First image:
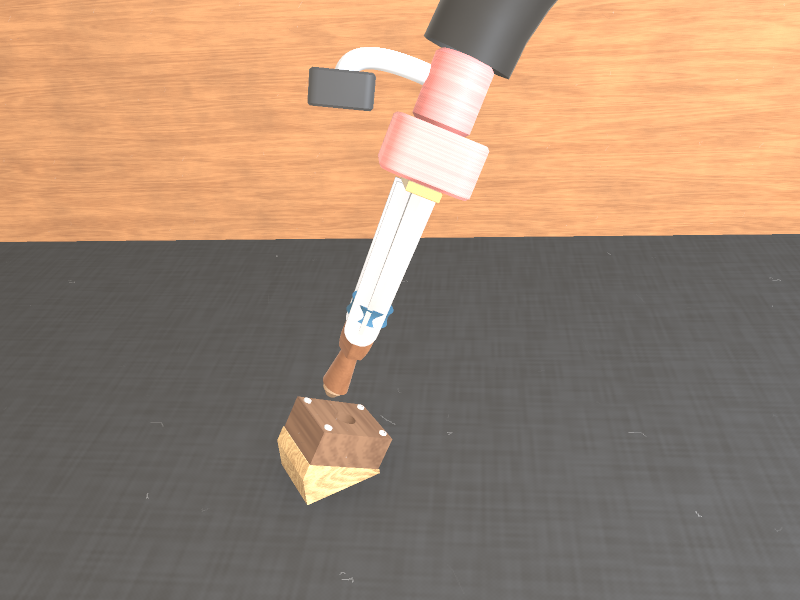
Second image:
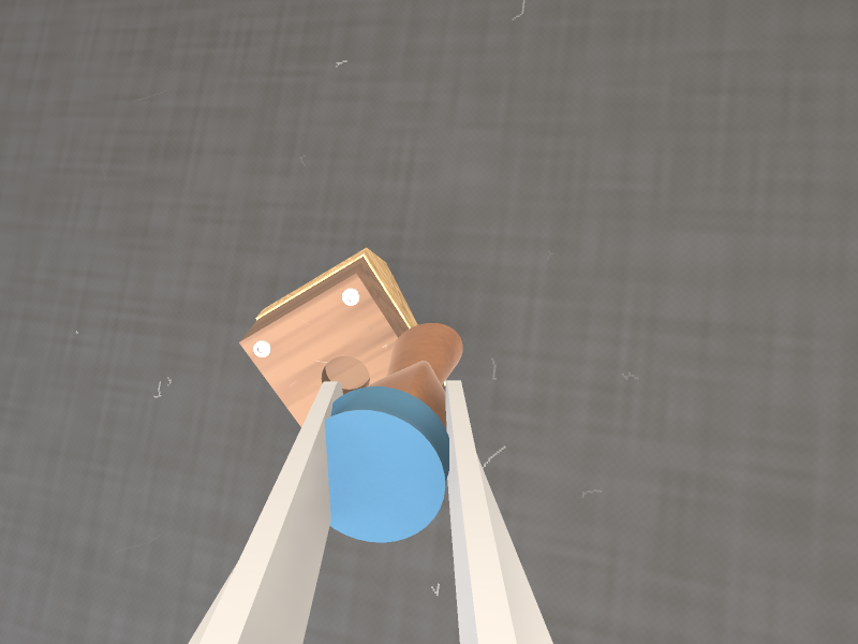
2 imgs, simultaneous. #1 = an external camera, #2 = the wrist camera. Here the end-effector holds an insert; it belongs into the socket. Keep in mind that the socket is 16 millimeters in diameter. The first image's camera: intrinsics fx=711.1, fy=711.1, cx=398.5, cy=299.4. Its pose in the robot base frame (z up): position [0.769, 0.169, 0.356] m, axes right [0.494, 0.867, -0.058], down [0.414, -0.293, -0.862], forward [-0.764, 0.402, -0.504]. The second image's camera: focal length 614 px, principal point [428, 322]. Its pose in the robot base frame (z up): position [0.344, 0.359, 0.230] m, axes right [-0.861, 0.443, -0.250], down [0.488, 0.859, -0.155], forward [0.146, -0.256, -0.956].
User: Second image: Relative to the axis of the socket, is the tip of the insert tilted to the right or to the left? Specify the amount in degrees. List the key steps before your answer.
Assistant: Tip at [430, 342]
50 mm back along its center line: [400, 411]
If it were straight, that would be at [434, 412]
The difference has a component of 33.4 px to the left
At about 4.04 px/mm, that's 33.4 / 4.04 = 8.3 mm
Its back end leans asin(8.3 / 50) = 10° that way, so its tip points to the right
Answer: Right, 10°
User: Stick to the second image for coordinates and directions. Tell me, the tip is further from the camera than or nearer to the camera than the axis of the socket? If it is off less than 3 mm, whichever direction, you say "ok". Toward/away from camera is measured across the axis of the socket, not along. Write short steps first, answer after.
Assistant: The second image: tip at [430, 342], socket at [345, 378]
The first image: tip at [330, 394], socket at [344, 417]
Let g be the gap along the axis, d the offset away from the second image's camera, and s the offset to the right in the second image
s ≈ 26.0 mm
In the second image it looks -18.4 mm out along the axis: 0.41 g + 0.9 d - 0.14 s = -18.4
In the first image it looks 11.1 mm out along the axis: 0.92 g + 0.4 s = 11.1
Solving: g = 0.8 mm, d = -16.7 mm
Answer: Nearer
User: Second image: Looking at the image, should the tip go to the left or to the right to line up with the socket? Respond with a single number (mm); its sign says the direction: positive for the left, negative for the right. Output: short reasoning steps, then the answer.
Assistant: Tip at [430, 342], socket at [345, 378]
Gap along the axis ≈ 0.8 mm
Pushed straight in, it lands at [430, 342]
Its miss has a component of 79.4 px to the right
Scale that way ≈ 3.05 px/mm
Offset = 79.4 / 3.05 = 26.0 mm
Answer: 26.0
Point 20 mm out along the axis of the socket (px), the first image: [356, 392]
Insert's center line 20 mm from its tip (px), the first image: [340, 372]
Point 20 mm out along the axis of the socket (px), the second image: [338, 405]
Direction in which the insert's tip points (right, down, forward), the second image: [0.15, -0.31, 0.94]
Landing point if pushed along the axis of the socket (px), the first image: [330, 395]
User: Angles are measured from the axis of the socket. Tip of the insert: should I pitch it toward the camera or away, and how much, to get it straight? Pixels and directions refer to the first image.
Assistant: Toward, 10°
